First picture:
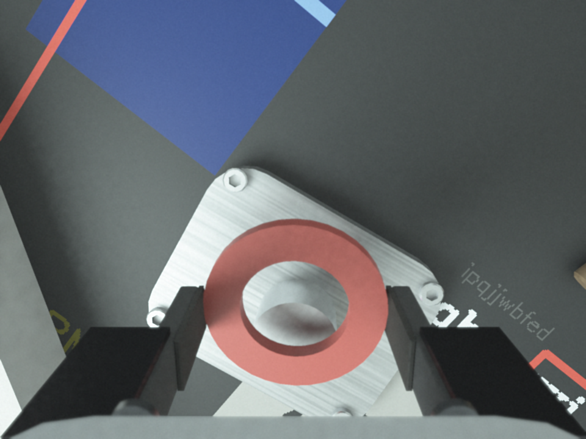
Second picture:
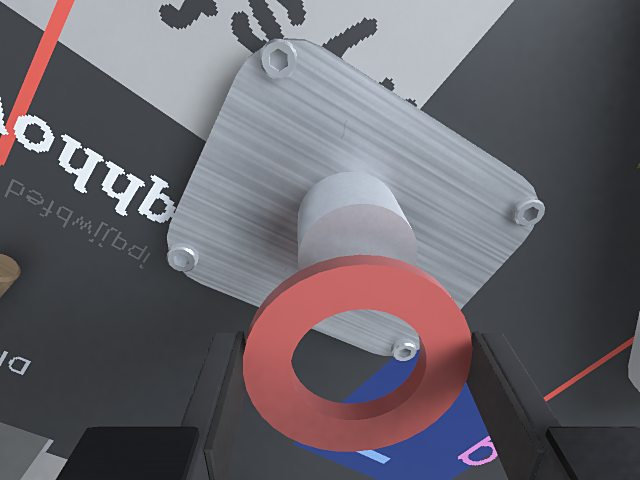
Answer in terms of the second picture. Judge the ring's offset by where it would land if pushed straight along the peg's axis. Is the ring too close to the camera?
No.

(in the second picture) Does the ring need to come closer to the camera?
Yes.

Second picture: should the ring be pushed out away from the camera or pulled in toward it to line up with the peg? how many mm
pulled in toward the camera, 14.8 mm

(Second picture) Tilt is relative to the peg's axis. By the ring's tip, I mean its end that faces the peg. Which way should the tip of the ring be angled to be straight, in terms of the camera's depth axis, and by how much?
Toward the camera, 7°

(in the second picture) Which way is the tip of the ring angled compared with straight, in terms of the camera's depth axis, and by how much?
Away from the camera, 7°

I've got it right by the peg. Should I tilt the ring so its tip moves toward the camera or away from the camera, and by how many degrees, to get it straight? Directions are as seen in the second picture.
Tip toward the camera, 7°

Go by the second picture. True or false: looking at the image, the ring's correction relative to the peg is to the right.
True

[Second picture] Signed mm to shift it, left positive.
-4.1 mm

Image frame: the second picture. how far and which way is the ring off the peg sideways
4.1 mm left

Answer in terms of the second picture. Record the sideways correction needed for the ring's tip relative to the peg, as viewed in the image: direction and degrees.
Right, 2°

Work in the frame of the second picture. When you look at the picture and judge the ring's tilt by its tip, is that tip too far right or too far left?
The tip is too far left.
